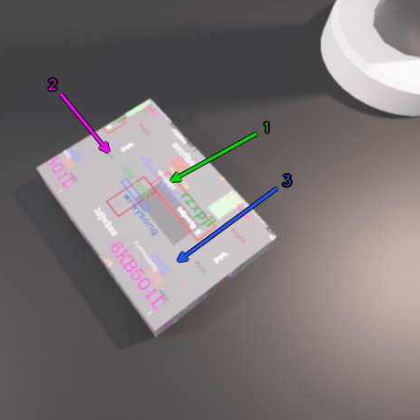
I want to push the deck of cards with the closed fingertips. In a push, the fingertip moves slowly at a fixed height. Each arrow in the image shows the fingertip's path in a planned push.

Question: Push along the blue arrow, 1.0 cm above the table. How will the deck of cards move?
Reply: It slides, and turns clockwise by about 45° (seen from above).
